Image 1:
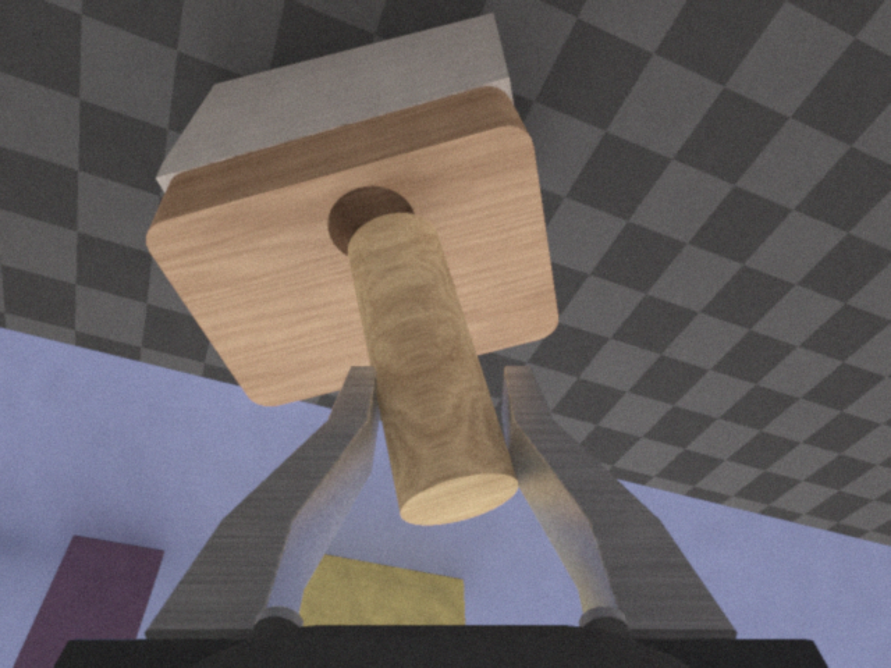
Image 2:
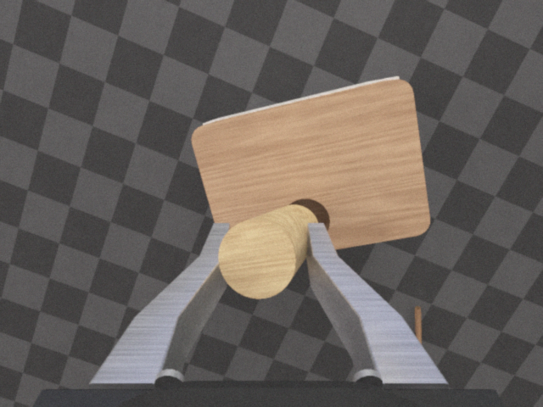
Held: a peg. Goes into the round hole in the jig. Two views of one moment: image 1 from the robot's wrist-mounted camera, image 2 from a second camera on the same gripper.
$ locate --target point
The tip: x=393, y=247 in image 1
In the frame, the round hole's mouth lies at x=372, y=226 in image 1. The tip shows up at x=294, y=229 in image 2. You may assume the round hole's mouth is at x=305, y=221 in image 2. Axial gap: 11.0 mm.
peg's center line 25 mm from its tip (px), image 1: x=414, y=326
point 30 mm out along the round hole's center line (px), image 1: x=376, y=296
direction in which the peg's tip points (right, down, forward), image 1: [-0.23, -0.79, 0.56]
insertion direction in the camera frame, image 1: [-0.12, -0.66, 0.75]
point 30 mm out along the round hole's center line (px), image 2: x=304, y=246
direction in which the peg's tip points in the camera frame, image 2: [0.23, -0.06, 0.97]
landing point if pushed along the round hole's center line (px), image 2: x=295, y=221
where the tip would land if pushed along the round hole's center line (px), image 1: x=391, y=224

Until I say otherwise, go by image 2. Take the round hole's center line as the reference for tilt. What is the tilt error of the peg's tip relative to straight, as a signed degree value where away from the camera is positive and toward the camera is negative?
+12°

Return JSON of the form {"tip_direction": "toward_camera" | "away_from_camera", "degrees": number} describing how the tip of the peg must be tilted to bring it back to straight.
{"tip_direction": "toward_camera", "degrees": 12}

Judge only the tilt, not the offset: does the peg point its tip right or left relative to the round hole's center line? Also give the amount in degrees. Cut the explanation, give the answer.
8 deg right

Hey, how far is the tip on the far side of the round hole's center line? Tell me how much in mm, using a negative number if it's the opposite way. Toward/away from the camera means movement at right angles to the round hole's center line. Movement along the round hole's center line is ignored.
+0.6

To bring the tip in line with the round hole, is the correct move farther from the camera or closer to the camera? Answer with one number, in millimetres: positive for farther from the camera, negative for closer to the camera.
-0.6

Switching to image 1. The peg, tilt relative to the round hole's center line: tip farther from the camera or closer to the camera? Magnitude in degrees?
13 deg closer

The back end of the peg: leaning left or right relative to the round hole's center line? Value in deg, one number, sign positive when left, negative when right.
-7

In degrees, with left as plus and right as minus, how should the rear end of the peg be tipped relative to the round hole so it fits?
+7°
